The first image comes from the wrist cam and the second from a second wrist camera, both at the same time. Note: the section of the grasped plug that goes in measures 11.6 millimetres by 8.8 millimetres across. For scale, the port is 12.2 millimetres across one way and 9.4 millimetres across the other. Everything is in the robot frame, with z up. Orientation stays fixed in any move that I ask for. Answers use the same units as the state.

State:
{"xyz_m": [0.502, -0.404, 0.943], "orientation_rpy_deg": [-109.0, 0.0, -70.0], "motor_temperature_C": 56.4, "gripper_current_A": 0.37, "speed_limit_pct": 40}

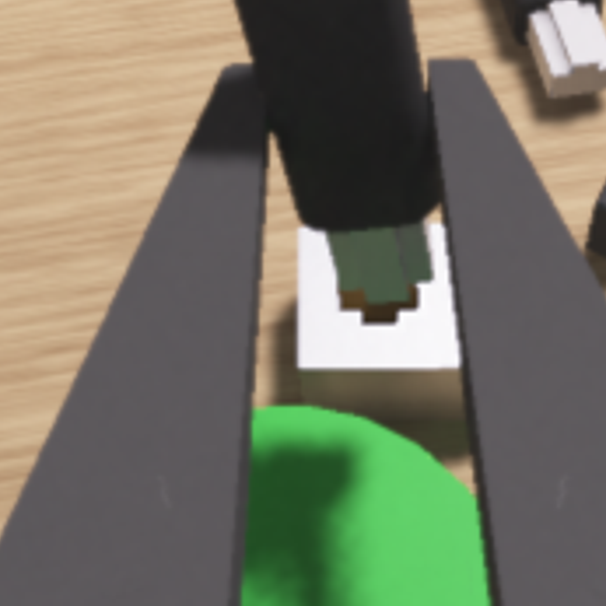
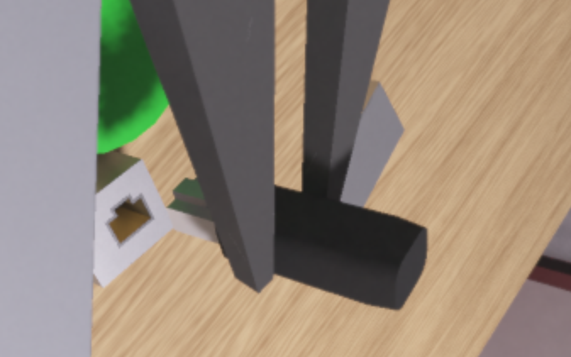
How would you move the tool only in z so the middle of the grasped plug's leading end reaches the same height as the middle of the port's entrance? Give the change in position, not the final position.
[0.000, 0.000, -0.032]
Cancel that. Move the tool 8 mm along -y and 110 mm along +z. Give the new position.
[0.502, -0.412, 1.053]
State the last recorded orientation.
[-109.0, 0.0, -70.0]
